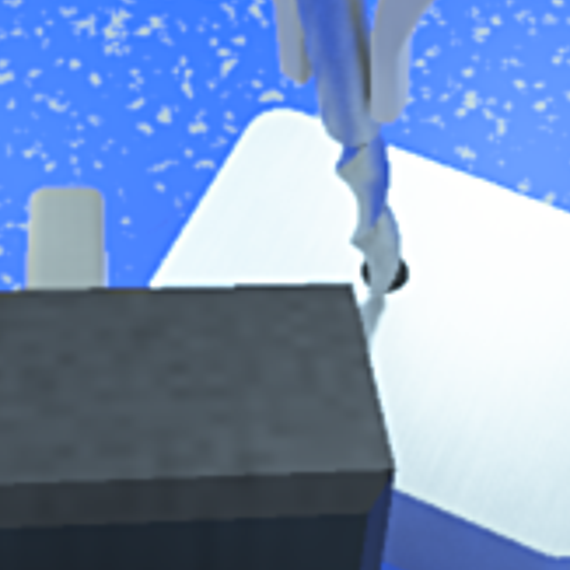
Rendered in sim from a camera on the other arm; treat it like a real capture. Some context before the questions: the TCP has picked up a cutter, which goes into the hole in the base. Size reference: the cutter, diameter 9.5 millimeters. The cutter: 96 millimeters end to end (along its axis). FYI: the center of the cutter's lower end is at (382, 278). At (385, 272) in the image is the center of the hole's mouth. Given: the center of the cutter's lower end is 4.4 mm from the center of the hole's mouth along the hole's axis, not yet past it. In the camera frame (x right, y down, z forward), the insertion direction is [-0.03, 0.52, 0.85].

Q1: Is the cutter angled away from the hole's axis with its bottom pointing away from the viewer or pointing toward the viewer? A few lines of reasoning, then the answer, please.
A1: Bottom at (382, 278)
50 mm back along its center line: (355, 133)
If it were straight, that would be at (413, 102)
The difference has a component of 34.6 px toward the viewer
At about 4.93 px/mm, that's 34.6 / 4.93 = 7.0 mm
Its back end leans asin(7.0 / 50) = 8° that way, so its bottom points away from the viewer
Final answer: away
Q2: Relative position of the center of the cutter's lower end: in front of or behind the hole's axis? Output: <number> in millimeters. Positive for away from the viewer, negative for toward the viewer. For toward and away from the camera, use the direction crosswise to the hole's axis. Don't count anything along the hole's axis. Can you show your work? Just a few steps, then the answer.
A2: Bottom at (382, 278), hole at (385, 272)
Gap along the axis ≈ 4.4 mm
Pushed straight in, it lands at (380, 291)
Its miss has a component of 20.1 px toward the viewer
Scale that way ≈ 4.34 px/mm
Offset = 20.1 / 4.34 = 4.6 mm
Final answer: -4.6
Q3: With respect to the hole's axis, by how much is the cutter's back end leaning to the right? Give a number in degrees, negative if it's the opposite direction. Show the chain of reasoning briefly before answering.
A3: Bottom at (382, 278)
50 mm back along its center line: (355, 133)
If it were straight, that would be at (413, 102)
The difference has a component of 51.5 px to the left
At about 6.4 px/mm, that's 51.5 / 6.4 = 8.0 mm
Its back end leans asin(8.0 / 50) = 9° that way, so its bottom points to the right
Final answer: -9
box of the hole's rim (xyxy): [359, 250, 410, 293]
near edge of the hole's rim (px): (381, 293)
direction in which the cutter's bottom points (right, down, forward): [0.16, 0.42, 0.89]
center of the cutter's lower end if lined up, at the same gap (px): (387, 259)
